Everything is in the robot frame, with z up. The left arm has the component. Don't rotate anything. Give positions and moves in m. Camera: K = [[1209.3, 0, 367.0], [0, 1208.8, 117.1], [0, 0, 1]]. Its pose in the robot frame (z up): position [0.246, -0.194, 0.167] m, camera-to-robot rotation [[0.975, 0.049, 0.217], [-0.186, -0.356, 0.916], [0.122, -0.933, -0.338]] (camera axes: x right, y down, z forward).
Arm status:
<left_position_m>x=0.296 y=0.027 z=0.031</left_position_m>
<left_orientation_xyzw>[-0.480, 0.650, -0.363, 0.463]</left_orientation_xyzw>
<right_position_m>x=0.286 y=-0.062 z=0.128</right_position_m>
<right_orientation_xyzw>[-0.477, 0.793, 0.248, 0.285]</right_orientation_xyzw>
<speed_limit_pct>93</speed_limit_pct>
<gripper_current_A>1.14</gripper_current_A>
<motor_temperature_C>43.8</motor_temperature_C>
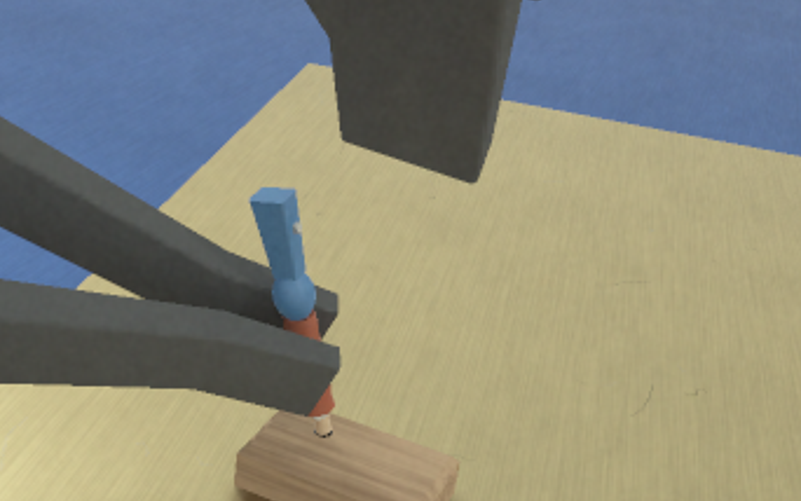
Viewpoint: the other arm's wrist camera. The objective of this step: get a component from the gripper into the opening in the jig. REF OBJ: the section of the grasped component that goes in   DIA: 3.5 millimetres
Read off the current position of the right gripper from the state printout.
x=0.286 y=-0.062 z=0.128
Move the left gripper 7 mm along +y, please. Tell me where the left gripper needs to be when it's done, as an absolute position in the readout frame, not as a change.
x=0.296 y=0.034 z=0.031
